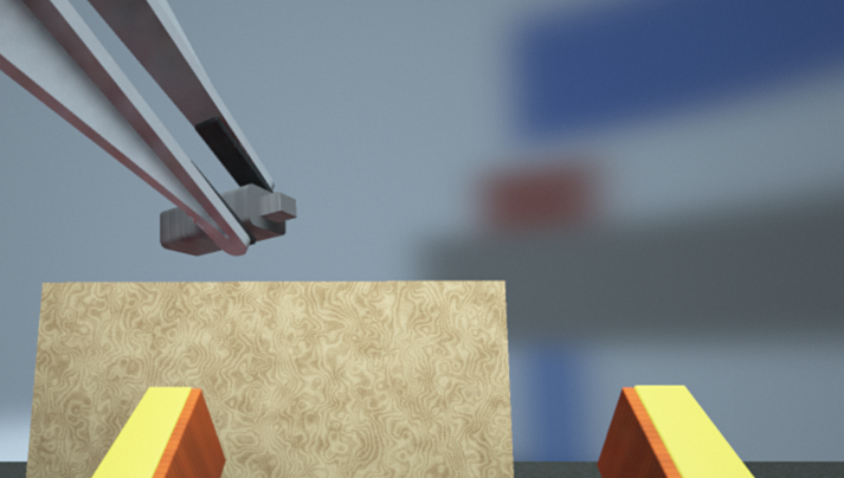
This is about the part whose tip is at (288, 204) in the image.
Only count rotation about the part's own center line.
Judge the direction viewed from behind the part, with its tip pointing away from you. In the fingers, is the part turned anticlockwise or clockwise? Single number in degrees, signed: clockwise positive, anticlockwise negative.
32
